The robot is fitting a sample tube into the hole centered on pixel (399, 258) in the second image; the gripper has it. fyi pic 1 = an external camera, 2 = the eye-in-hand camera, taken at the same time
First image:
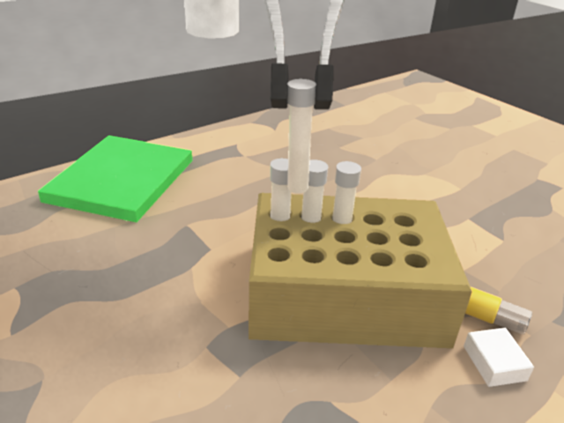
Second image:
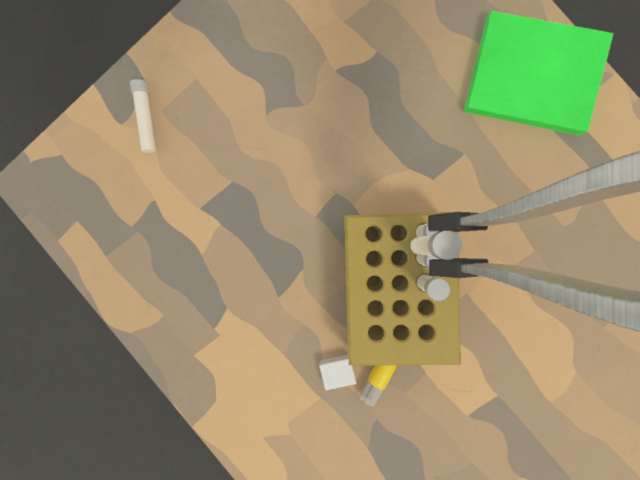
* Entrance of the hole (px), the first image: (312, 233)
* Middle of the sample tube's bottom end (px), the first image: (297, 188)
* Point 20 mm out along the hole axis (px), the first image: (315, 199)
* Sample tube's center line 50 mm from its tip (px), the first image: (301, 89)
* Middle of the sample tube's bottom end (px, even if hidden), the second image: (419, 245)
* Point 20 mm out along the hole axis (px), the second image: (405, 260)
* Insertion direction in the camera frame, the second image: [0.06, -0.02, 1.00]
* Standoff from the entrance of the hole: 21.0 mm
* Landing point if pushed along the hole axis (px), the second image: (411, 244)
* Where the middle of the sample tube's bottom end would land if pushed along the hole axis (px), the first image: (295, 223)
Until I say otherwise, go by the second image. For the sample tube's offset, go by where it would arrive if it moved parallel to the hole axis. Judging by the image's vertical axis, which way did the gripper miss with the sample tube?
Up
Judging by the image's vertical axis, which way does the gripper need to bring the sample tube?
Down
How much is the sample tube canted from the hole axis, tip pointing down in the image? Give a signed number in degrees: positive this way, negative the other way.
1.5
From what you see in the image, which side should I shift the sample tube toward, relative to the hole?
The left
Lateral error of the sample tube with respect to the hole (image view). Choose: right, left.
Right
